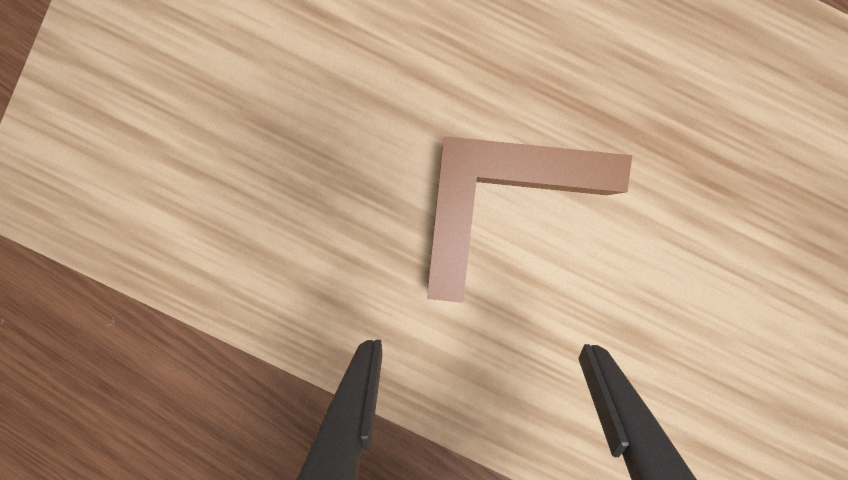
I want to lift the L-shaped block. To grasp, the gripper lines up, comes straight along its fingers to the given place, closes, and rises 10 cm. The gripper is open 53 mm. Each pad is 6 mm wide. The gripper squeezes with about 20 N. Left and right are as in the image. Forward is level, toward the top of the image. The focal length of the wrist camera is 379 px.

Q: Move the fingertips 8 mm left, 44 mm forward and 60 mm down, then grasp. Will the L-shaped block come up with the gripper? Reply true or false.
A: true
